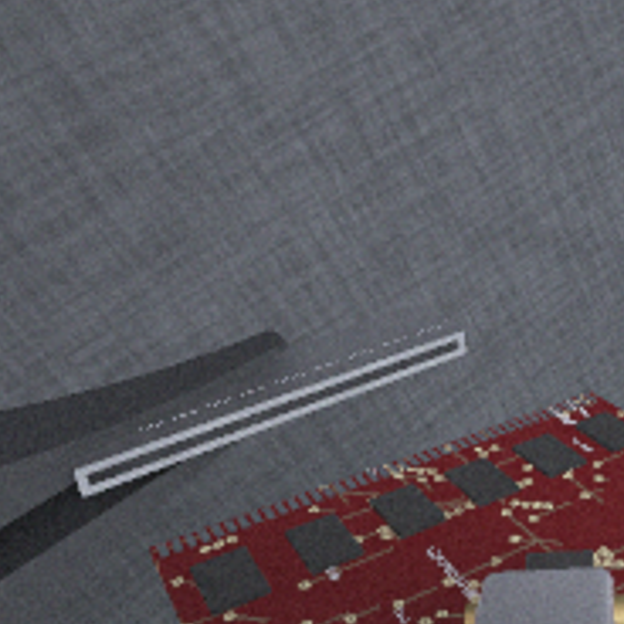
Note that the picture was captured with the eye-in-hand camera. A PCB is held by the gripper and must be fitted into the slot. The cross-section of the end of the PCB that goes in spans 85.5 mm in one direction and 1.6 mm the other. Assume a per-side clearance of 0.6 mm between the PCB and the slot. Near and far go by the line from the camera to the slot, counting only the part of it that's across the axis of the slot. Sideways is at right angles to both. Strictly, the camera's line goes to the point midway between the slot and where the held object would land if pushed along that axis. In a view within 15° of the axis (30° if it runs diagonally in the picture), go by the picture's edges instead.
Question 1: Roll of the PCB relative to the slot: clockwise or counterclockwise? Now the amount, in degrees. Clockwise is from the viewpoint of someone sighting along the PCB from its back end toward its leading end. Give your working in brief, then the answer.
Across its leading end, its midline runs from (163, 546) to (583, 397)
Matched to the slot, that would run from (168, 563) to (583, 383)
So it's rolled about 4° clockwise
=> 4° clockwise
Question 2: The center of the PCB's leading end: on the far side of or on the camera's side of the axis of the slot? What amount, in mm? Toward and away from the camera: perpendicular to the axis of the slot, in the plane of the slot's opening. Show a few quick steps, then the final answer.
Leading end at (404, 460), slot at (295, 404)
Gap along the axis ≈ 52.4 mm
Pushed straight in, it lands at (299, 361)
Its miss has a component of 28.6 px towards the camera
Scale that way ≈ 3.8 px/mm
Offset = 28.6 / 3.8 = 7.5 mm
=> 7.5 mm to the camera's side
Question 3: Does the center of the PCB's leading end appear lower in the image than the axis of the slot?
No
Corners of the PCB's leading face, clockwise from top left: (163, 541), (583, 394), (583, 401), (164, 550)
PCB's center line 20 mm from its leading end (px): (460, 513)
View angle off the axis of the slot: 31°
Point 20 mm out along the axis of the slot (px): (329, 440)
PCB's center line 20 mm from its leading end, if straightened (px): (460, 513)
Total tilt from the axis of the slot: 0°
